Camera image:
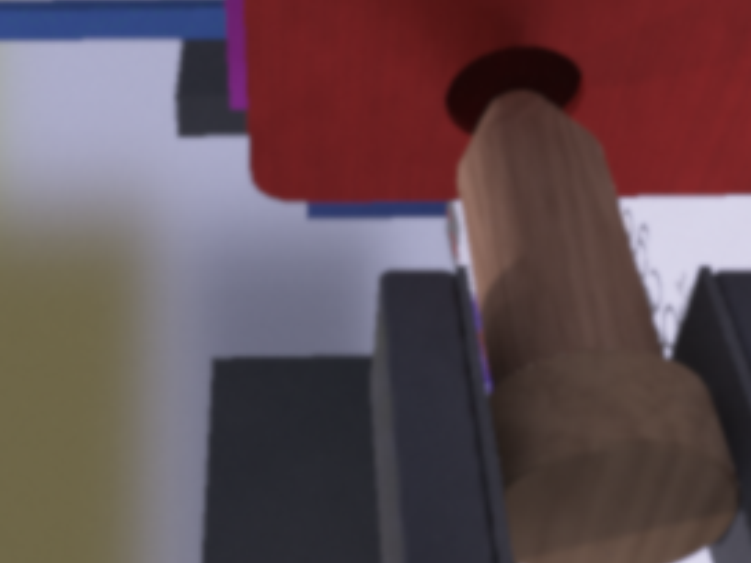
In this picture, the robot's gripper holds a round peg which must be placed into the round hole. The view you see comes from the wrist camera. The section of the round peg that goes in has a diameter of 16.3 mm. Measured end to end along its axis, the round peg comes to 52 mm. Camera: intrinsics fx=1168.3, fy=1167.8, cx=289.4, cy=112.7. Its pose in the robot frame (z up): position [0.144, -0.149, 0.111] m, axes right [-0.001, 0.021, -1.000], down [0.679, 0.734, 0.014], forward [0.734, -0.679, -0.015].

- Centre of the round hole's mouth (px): [514, 95]
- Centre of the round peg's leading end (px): [517, 115]
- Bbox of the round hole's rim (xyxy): [444, 45, 585, 141]
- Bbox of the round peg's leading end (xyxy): [486, 91, 549, 139]
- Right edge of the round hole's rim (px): [585, 81]
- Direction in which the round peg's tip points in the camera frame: [0.00, -0.64, 0.77]
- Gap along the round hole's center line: 3 mm
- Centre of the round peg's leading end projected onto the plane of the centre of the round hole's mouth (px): [513, 95]
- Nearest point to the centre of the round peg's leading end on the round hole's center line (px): [518, 115]
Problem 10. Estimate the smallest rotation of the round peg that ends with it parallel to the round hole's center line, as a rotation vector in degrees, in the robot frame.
[-1, 0, -7]
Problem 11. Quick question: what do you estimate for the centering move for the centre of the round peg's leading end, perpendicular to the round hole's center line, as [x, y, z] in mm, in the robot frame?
[0.0, 0.0, -0.1]
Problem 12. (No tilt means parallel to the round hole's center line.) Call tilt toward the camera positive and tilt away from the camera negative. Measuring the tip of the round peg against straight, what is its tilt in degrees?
-7.2°
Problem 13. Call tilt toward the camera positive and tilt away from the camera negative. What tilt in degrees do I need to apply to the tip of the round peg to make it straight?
+7.2°
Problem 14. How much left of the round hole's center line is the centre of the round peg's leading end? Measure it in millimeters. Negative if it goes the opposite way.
0
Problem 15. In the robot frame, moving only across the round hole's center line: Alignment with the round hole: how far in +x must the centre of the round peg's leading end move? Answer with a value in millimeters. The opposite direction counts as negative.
0
